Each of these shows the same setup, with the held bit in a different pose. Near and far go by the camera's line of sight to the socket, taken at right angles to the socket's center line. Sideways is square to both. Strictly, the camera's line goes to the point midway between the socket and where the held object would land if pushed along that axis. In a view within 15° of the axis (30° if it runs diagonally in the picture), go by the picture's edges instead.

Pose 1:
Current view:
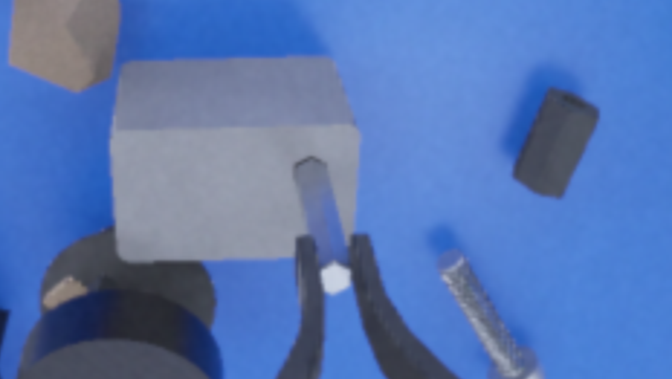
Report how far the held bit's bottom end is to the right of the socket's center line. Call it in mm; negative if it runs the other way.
0

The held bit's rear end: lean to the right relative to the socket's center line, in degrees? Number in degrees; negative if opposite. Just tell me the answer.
0.0

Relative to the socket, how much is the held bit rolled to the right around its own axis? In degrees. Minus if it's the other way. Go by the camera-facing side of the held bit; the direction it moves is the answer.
0.0

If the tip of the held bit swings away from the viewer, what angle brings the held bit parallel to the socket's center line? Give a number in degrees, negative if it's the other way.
0.0

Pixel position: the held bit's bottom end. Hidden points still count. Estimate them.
(310, 173)

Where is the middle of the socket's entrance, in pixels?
(310, 172)

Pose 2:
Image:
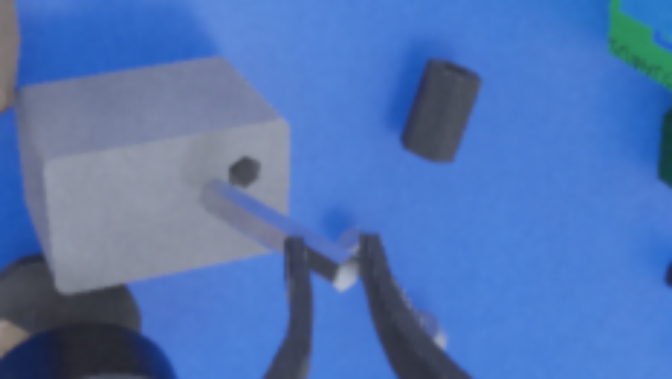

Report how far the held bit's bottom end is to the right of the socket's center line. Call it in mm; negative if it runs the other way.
-8

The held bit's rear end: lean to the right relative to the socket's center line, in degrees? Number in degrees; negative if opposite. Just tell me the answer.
18.2

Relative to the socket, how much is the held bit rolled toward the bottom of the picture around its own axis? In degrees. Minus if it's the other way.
-23.4

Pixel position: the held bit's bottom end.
(209, 193)

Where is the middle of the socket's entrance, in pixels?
(244, 172)

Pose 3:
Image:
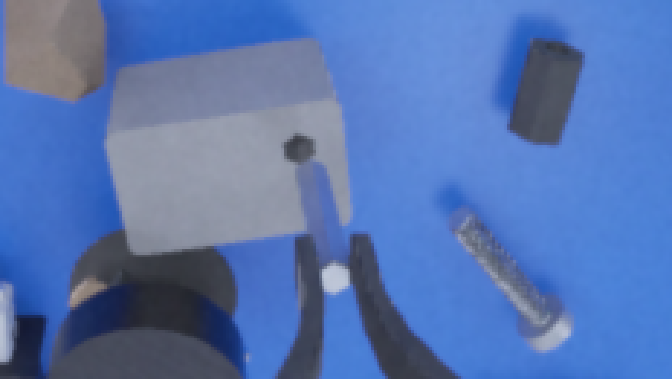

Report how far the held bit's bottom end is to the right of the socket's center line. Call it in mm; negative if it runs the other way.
1

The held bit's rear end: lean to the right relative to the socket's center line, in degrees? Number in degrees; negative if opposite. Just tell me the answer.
0.1

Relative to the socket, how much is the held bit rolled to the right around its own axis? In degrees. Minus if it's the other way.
3.6

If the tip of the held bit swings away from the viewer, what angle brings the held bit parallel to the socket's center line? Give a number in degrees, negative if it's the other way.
0.0

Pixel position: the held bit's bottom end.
(310, 173)

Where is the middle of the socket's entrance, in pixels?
(299, 149)

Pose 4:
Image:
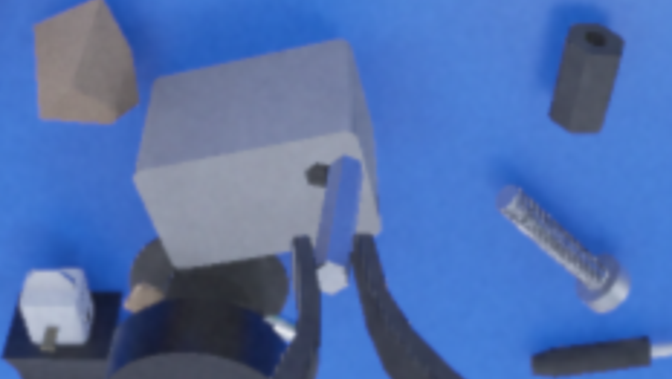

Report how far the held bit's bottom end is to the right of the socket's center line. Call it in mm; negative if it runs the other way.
5

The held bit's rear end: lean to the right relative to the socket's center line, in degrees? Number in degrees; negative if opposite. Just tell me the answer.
-6.0

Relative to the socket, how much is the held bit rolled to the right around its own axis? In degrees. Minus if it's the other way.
3.4

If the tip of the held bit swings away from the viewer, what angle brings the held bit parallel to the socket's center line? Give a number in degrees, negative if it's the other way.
-9.5

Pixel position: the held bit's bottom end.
(346, 168)

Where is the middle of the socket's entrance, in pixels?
(320, 175)
